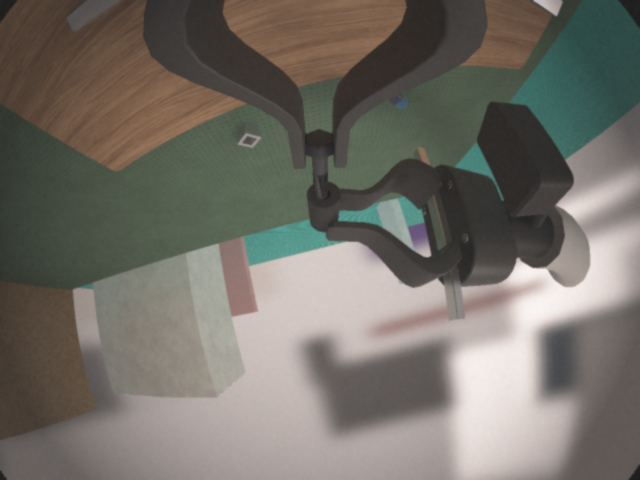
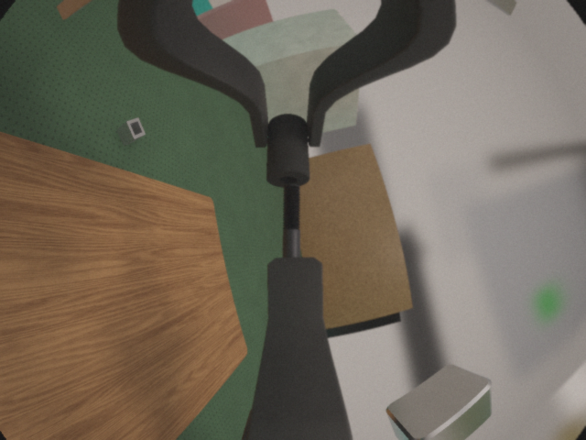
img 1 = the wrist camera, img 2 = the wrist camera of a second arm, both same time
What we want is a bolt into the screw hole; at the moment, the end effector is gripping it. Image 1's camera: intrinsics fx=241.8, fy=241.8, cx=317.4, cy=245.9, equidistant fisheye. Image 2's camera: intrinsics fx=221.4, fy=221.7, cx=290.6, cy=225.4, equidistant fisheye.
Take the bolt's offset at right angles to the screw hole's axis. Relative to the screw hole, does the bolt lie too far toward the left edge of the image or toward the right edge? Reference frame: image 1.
It lies too far toward the left edge.

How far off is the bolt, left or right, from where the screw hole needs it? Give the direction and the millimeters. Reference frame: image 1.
1.3 mm left

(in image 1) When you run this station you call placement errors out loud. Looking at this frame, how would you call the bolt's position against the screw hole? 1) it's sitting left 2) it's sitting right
1

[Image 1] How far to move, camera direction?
1.3 mm away from the camera.

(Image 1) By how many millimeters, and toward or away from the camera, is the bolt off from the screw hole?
1.3 mm toward the camera.
